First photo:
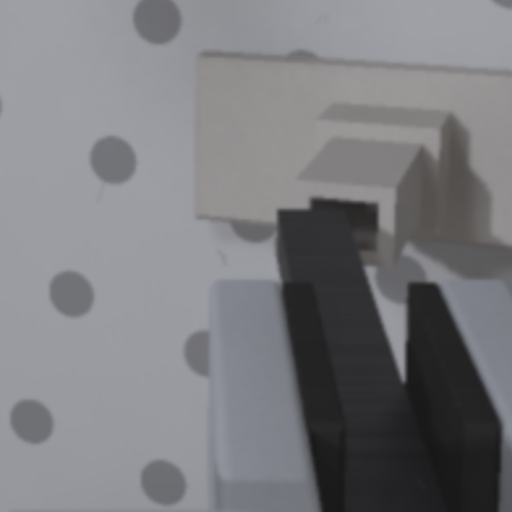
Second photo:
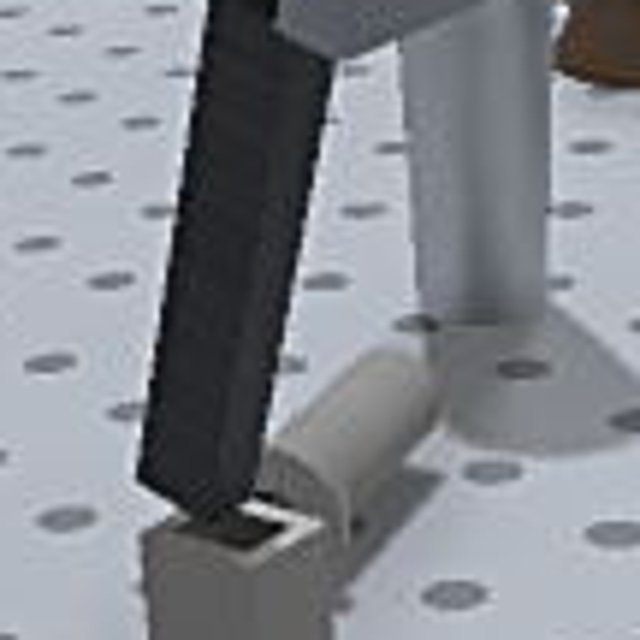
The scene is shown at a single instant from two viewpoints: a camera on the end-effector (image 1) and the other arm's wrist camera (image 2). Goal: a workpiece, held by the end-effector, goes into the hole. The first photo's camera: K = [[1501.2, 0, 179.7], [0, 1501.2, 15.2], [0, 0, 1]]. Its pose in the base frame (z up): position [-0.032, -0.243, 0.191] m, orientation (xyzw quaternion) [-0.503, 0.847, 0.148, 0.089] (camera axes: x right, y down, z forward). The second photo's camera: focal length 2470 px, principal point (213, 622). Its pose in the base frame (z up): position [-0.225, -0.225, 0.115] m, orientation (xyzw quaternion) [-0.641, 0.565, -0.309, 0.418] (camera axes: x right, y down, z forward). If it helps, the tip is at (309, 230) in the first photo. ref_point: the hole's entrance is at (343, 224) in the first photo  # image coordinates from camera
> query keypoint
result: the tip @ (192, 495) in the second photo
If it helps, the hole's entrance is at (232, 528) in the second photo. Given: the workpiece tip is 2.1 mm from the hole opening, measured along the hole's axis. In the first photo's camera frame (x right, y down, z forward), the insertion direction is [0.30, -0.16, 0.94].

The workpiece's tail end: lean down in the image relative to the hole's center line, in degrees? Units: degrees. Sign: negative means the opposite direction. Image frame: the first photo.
+1
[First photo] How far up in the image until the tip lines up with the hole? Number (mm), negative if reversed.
+0.4
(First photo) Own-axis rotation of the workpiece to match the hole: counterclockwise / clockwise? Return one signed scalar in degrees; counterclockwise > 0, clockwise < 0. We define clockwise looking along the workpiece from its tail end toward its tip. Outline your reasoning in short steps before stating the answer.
Across its tip, its midline runs from (280, 230) to (338, 230)
Matched to the hole, that would run from (280, 230) to (338, 230)
So it's rolled about 0°
Answer: 0
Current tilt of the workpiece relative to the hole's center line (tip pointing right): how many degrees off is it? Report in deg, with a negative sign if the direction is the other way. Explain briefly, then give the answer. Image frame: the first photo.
Tip at (309, 230)
50 mm back along its center line: (365, 449)
If it were straight, that would be at (168, 422)
The difference has a component of 191.9 px right
At about 12.79 px/mm, that's 191.9 / 12.79 = 15.0 mm
Its tail end leans asin(15.0 / 50) = 17° that way, so its tip points left
Answer: -17
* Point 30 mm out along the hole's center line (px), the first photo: (278, 320)
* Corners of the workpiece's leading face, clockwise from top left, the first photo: (281, 212), (339, 212), (338, 249), (280, 249)
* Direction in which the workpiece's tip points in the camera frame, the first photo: [0.00, -0.19, 0.98]
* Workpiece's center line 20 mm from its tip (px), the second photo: (231, 270)
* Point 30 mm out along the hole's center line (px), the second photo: (200, 139)
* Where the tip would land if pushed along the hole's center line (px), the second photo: (194, 520)
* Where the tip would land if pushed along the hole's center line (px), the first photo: (313, 225)
